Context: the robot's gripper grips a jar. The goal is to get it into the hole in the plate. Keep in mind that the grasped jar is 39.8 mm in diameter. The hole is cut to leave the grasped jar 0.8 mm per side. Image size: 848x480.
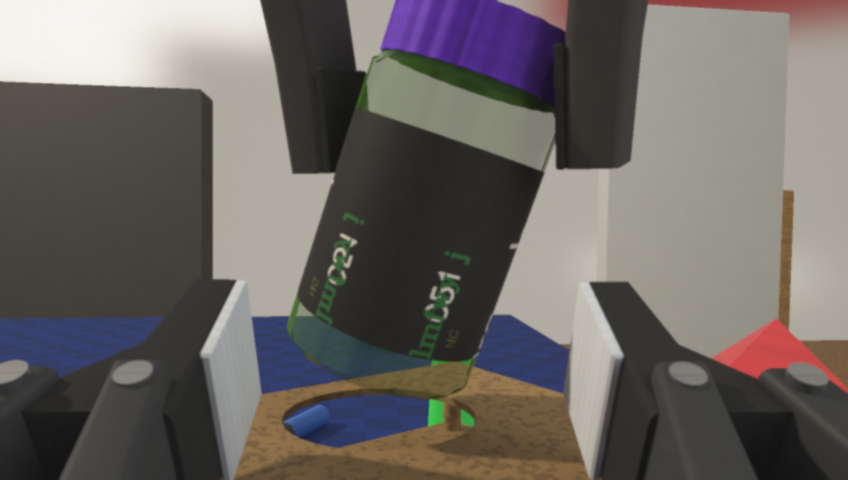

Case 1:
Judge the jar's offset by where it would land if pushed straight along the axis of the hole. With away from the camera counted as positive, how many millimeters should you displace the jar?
1.5 mm
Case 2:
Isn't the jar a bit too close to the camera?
Yes
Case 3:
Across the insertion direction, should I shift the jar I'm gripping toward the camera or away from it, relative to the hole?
I should shift it away from the camera.
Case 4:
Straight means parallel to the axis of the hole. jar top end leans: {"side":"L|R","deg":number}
{"side":"R","deg":17.5}
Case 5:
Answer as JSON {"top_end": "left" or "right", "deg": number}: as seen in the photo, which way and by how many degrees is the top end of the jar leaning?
{"top_end": "right", "deg": 17.5}
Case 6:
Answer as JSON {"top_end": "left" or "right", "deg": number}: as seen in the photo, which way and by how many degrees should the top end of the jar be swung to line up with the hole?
{"top_end": "left", "deg": 17.5}
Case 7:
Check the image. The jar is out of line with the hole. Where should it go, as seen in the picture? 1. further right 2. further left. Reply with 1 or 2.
1
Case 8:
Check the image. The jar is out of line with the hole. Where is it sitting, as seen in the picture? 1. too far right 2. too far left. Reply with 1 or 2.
2
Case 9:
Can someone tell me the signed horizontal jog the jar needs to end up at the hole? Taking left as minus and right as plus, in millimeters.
+0.9 mm
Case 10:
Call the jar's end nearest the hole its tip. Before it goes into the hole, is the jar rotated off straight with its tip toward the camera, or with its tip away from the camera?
It's rotated with its tip away from the camera.
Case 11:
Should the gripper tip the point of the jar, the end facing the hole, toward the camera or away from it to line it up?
Toward the camera
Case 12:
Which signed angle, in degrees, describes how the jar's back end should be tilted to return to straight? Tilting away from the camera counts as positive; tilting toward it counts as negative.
+7.7°
